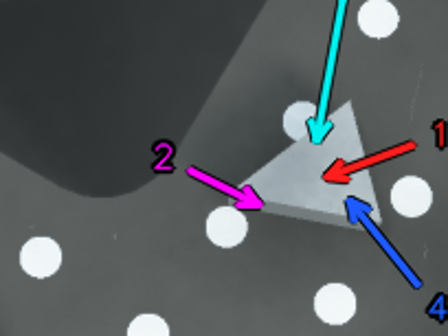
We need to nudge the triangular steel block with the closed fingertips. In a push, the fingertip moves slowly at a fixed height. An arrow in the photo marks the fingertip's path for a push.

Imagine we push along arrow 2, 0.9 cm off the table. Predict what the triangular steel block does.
It slides, and turns counterclockwise by about 25° (seen from above).
